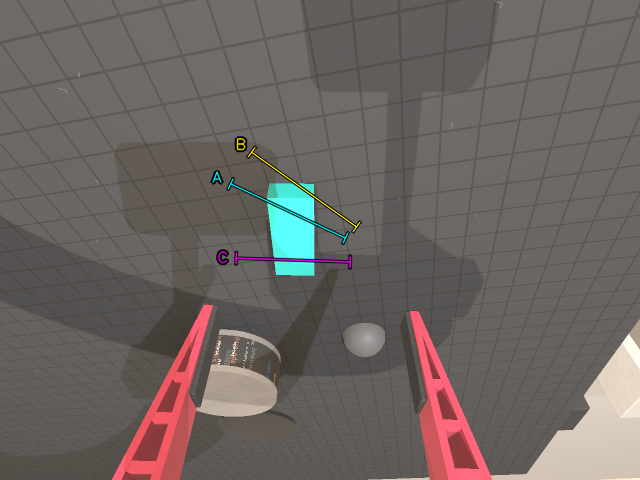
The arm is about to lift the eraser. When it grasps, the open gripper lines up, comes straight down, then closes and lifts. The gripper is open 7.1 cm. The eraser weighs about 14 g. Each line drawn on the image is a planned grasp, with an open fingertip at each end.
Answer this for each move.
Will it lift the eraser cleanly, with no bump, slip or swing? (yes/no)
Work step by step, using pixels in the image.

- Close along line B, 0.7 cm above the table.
Open fingertips: (251, 152) and (356, 226)
Way in: clear.
The fingers overlap it by 0.6 cm from their tips.
They meet a corner or a slope.
That's too steep for friction to hold.
Answer: no
